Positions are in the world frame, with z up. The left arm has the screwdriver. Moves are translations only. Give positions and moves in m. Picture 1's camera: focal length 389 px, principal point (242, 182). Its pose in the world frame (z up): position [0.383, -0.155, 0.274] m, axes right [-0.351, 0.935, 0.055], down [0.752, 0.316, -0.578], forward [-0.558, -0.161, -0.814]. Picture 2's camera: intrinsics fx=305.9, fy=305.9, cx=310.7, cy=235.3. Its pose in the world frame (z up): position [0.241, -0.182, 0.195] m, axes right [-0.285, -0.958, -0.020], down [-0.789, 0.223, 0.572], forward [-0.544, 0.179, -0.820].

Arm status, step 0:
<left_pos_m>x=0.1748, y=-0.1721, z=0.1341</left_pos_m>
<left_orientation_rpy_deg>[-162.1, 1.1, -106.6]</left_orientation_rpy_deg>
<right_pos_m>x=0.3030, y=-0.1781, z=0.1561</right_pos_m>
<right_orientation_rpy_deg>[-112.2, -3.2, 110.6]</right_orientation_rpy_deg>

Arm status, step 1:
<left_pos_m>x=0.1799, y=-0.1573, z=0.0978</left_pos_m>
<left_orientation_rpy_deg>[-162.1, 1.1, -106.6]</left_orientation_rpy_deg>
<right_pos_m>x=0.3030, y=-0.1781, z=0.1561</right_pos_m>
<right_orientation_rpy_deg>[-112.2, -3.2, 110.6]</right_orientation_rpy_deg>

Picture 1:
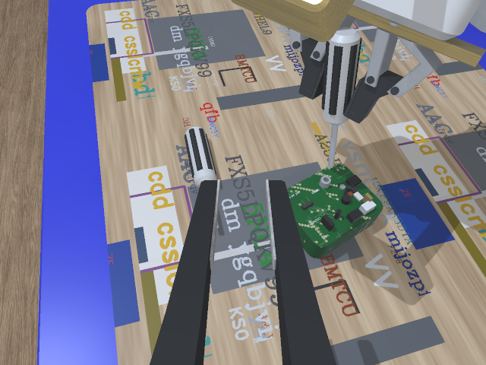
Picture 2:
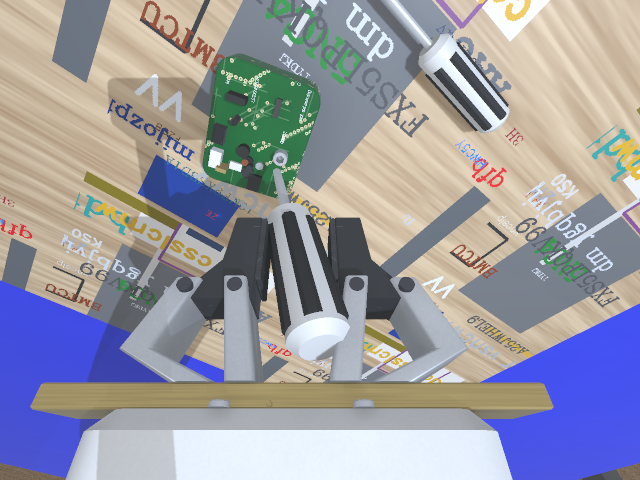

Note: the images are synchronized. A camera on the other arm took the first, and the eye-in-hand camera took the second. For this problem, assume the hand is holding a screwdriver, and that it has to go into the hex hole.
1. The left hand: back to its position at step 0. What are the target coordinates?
x=0.1748, y=-0.1721, z=0.1341
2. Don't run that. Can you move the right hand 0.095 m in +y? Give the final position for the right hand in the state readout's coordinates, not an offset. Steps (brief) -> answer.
Now at x=0.3030, y=-0.1781, z=0.1561
Move by x=0.0000, y=0.0950, z=0.0000
x: 0.3030 + 0.0000 = 0.3030
y: -0.1781 + 0.0950 = -0.0831
z: 0.1561 + 0.0000 = 0.1561
Answer: x=0.3030, y=-0.0831, z=0.1561
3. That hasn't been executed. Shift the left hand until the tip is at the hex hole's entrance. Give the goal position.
x=0.1793, y=-0.1569, z=0.0793
